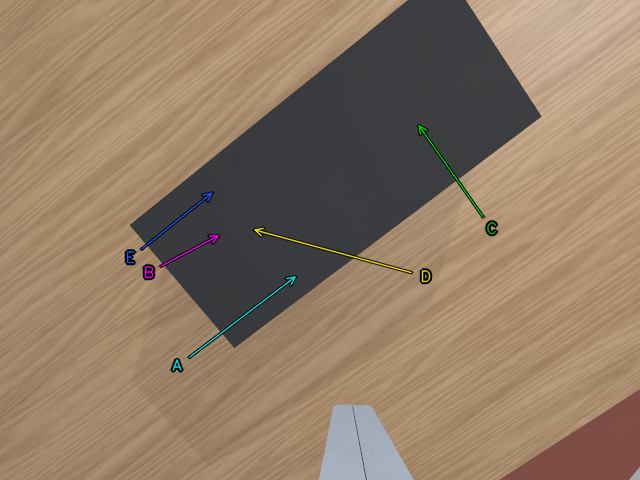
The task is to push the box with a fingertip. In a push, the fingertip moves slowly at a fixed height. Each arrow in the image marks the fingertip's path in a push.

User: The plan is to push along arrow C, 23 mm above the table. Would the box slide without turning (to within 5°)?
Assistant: No.
